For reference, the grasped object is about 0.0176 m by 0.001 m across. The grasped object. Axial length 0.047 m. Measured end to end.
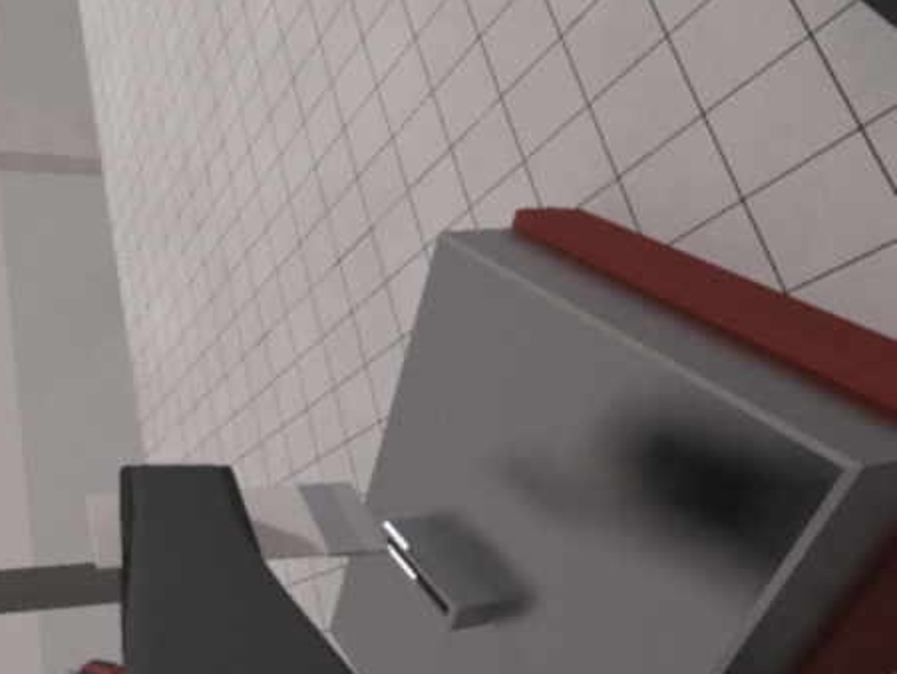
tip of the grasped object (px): (368, 515)
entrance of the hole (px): (414, 573)
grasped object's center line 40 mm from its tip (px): (135, 528)
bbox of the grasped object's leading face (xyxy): [349, 481, 390, 553]
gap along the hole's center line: 8.3 mm
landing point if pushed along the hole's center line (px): (411, 509)

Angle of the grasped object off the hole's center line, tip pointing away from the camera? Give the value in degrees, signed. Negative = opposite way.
-7

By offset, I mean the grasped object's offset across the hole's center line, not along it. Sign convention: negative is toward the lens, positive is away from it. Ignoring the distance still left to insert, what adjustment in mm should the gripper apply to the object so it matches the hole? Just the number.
3.5

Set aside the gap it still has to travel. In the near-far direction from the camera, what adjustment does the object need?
Move it farther from the camera.

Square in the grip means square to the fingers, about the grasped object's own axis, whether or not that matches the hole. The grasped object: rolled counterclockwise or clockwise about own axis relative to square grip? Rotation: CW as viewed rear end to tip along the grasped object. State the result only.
clockwise

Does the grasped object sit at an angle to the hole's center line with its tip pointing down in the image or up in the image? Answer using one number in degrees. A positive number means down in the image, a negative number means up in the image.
+5
